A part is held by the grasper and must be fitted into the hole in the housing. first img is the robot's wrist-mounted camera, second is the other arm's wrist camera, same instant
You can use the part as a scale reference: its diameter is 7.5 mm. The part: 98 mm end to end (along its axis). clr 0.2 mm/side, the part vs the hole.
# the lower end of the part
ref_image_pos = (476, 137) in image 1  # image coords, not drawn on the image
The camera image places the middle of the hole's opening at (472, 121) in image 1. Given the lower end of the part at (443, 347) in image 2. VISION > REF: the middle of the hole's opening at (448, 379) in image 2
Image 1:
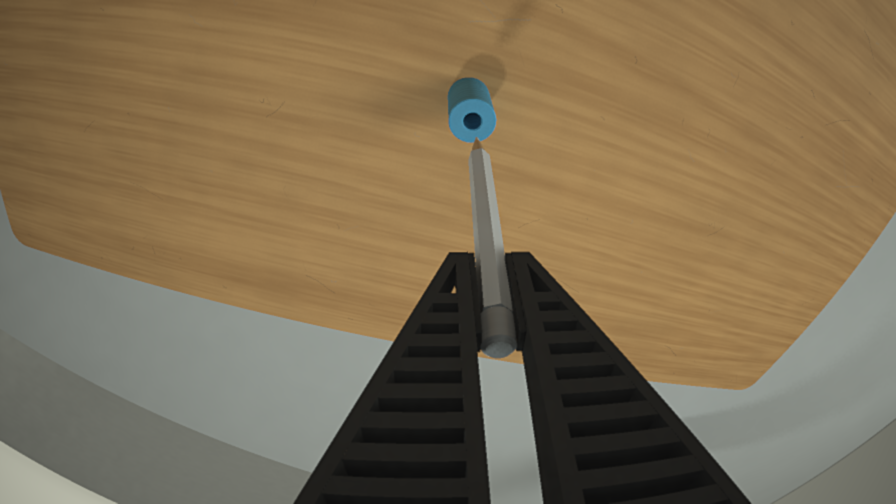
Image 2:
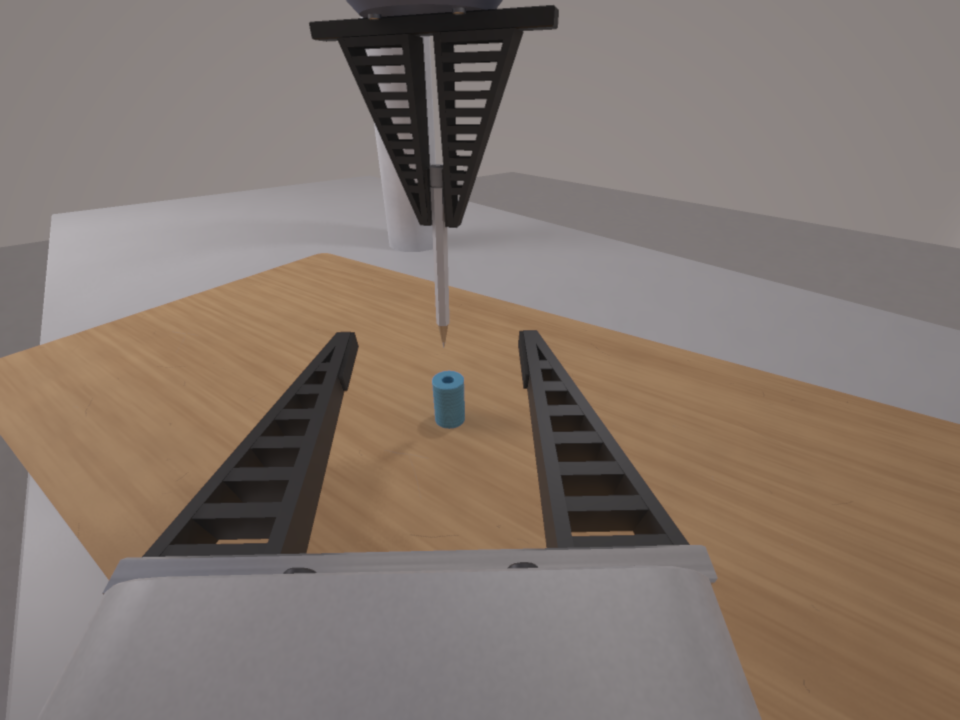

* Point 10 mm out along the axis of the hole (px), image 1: (473, 130)
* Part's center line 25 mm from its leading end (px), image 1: (480, 170)
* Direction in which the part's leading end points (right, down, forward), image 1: [0.00, -0.63, 0.77]
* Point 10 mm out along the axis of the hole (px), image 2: (447, 366)
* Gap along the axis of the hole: 0.026 m
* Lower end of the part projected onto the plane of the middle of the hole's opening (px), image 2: (445, 382)
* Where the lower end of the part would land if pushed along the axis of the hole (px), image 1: (472, 113)
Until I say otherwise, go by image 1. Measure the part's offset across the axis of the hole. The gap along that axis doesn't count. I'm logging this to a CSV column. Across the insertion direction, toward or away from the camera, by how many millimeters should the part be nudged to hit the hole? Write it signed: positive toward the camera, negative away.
-4
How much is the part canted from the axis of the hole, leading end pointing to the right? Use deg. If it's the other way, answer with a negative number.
1
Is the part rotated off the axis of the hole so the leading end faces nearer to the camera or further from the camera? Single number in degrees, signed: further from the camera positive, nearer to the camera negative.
-1
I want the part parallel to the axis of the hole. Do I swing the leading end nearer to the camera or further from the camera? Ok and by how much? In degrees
1° further
